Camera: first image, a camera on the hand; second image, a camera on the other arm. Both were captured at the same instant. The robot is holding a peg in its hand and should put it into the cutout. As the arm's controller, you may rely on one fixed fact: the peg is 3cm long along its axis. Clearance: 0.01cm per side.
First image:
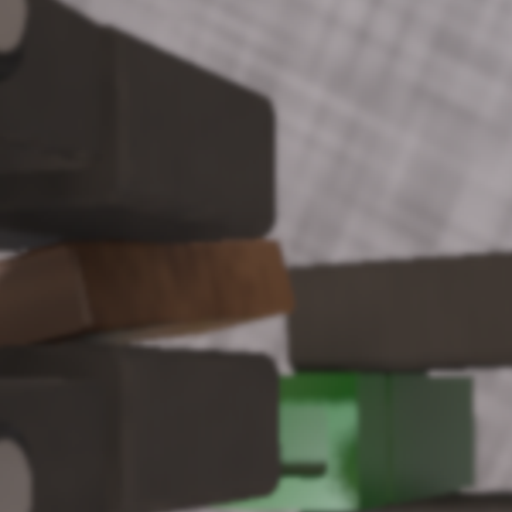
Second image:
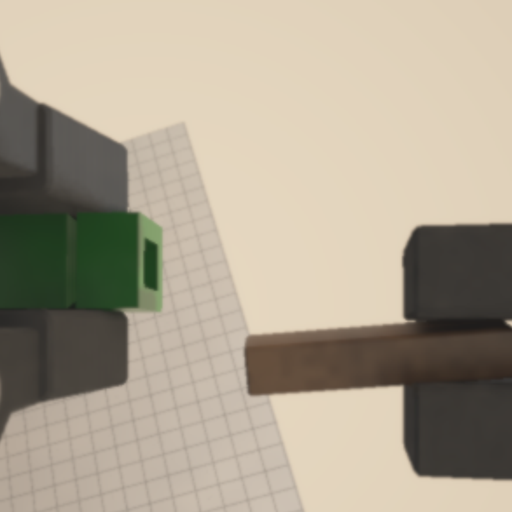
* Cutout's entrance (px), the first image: [276, 442]
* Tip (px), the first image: [238, 287]
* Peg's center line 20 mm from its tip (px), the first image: [106, 296]
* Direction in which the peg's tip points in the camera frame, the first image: [0.43, -0.08, 0.90]
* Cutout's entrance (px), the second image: [151, 265]
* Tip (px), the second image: [246, 364]
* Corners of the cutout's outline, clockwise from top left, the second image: [143, 236], [158, 245], [158, 291], [143, 287]
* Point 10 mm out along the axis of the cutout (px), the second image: [229, 264]
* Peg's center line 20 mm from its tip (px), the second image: [416, 352]
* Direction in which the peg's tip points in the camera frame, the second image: [-0.98, 0.08, 0.15]
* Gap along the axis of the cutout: 12.4 mm
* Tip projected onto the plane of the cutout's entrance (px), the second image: [147, 363]
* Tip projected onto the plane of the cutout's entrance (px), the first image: [298, 295]

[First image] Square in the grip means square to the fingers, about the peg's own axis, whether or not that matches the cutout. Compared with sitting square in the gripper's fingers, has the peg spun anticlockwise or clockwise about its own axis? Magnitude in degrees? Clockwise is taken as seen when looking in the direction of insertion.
11° anticlockwise

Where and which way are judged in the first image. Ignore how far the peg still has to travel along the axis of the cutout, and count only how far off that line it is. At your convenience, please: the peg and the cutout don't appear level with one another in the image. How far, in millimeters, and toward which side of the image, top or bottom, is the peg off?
Toward the top, 12.6 mm

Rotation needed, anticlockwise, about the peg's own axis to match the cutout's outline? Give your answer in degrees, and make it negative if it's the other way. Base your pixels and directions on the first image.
-11

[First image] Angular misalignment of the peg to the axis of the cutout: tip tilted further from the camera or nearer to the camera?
Nearer

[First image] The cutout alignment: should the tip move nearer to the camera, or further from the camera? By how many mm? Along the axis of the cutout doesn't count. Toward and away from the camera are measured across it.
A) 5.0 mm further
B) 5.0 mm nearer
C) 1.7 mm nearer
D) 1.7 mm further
D

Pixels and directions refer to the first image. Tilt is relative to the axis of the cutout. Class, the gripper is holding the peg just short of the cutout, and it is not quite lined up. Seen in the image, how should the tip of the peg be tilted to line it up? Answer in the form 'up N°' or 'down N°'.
down 5°

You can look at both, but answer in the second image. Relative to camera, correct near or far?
Far

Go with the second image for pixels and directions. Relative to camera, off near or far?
Near

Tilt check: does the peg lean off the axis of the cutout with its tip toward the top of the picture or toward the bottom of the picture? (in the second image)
Down

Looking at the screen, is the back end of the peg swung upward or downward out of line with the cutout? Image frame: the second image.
upward
